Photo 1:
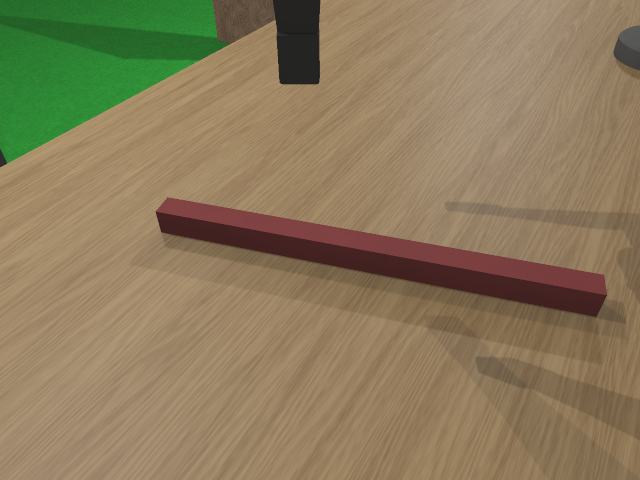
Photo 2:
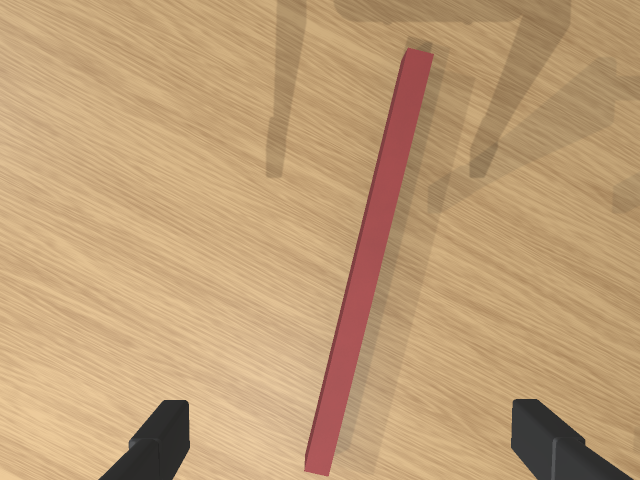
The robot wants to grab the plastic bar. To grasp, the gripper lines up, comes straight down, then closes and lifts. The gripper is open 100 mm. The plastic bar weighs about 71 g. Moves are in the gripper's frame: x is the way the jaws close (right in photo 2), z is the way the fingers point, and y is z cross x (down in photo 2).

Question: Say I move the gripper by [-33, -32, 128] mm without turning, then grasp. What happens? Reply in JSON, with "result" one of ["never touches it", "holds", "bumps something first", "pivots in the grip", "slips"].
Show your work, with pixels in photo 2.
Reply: Open fingertips: [205, 266] and [359, 266]
Their height above the table: 7 mm
Way in: a finger hits the plastic bar at [361, 280].
Answer: {"result": "bumps something first"}
